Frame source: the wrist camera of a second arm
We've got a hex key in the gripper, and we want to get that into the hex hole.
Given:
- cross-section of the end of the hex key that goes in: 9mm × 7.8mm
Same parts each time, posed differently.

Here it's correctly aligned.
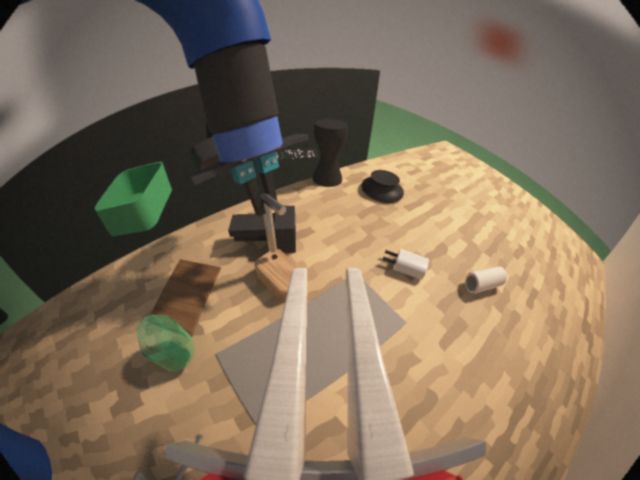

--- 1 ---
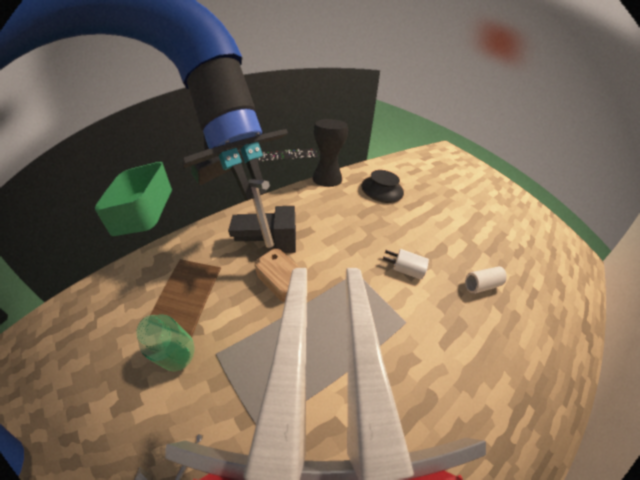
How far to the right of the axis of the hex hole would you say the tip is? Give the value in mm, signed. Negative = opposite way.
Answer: -3
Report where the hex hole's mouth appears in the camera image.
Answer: (274, 256)

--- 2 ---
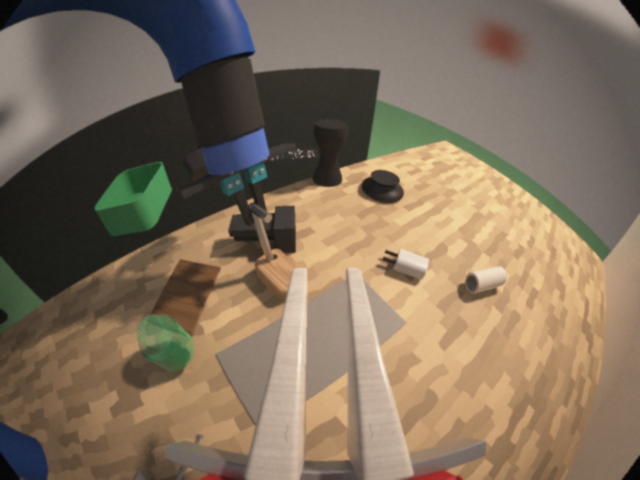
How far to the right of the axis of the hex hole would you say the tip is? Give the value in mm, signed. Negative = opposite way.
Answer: -5
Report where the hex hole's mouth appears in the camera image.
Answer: (274, 256)

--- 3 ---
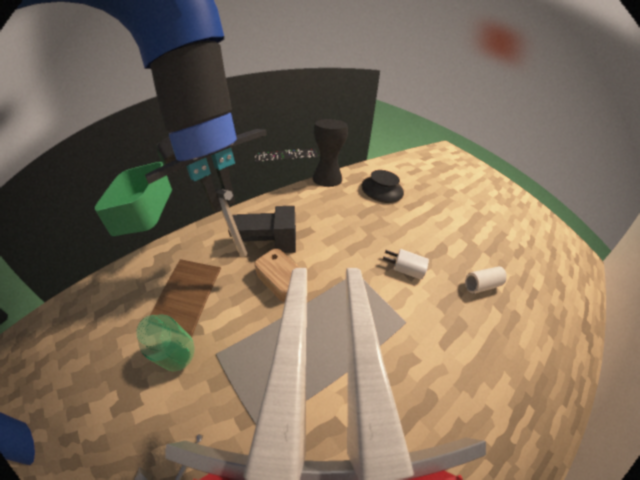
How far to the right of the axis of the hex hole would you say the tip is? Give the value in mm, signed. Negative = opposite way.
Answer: -34
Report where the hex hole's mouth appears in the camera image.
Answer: (274, 256)

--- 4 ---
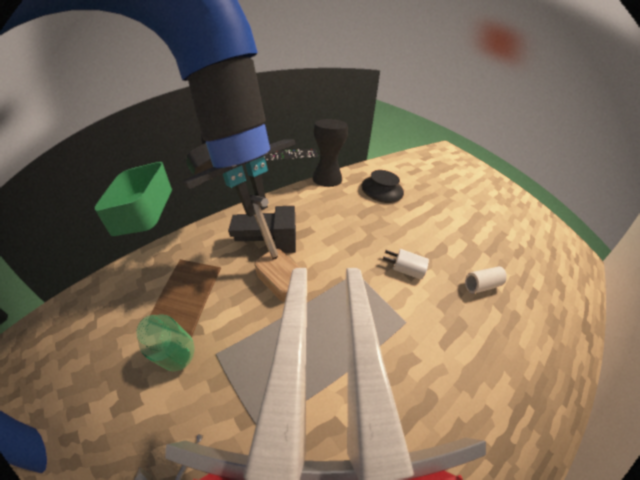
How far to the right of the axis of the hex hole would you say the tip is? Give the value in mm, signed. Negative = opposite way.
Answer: 1
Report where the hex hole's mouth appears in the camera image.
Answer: (274, 256)

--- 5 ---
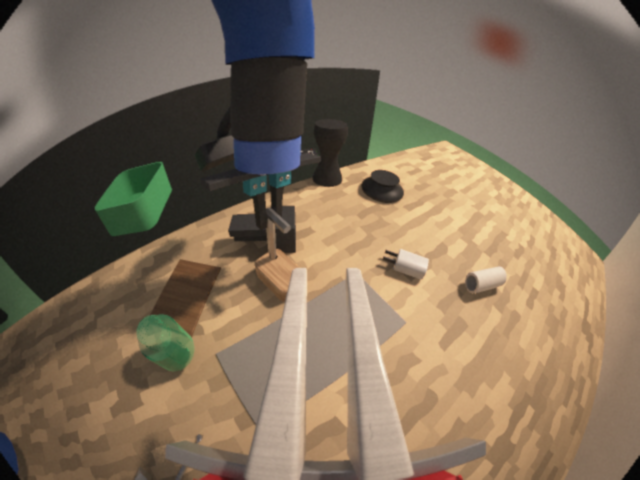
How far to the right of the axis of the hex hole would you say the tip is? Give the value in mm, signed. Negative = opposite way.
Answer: -2
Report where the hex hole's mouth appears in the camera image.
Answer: (274, 256)

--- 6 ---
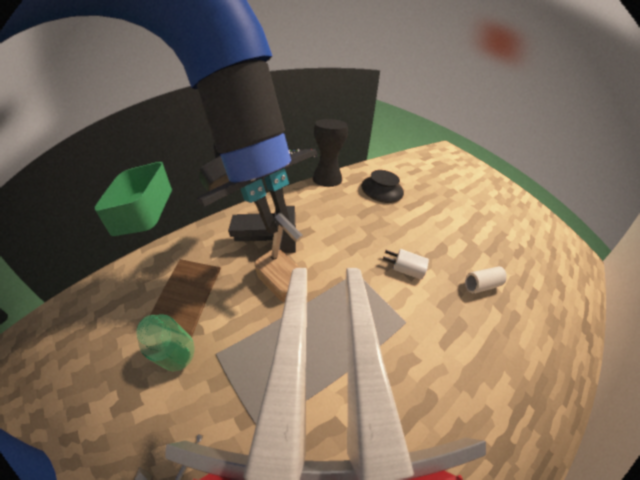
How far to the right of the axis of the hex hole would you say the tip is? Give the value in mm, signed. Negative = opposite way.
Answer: 1
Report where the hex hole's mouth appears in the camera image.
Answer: (274, 256)
